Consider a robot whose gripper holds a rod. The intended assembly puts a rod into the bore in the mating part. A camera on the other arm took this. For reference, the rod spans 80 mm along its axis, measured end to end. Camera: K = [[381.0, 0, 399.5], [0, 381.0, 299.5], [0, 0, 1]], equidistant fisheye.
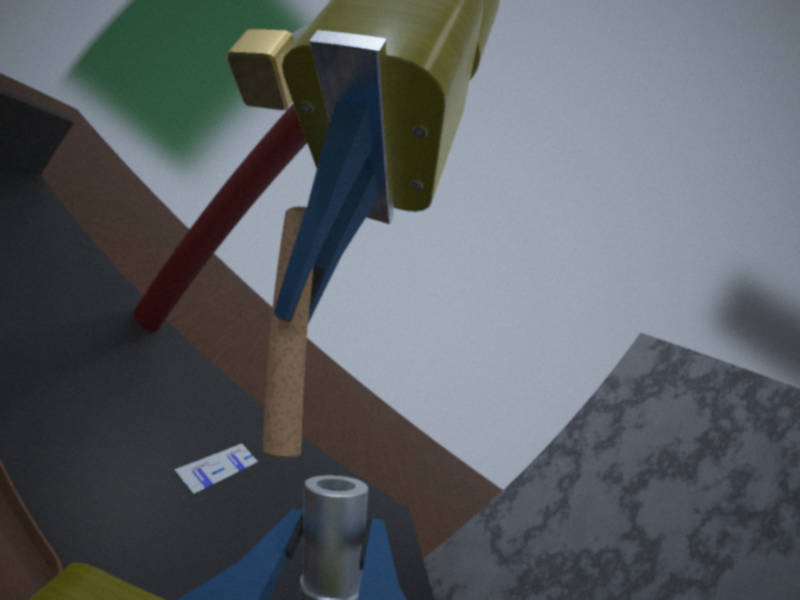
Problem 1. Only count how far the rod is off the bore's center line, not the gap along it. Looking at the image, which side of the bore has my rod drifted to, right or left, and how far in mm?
Left, 17.1 mm

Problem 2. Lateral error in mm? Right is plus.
-17.1 mm

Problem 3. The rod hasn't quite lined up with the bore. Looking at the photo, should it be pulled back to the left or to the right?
It should be pulled back to the right.

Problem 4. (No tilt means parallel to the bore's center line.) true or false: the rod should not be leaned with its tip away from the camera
false

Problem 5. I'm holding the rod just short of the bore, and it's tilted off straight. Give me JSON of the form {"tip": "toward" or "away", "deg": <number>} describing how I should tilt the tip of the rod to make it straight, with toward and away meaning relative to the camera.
{"tip": "away", "deg": 5}

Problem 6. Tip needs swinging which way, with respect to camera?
Away from the camera.
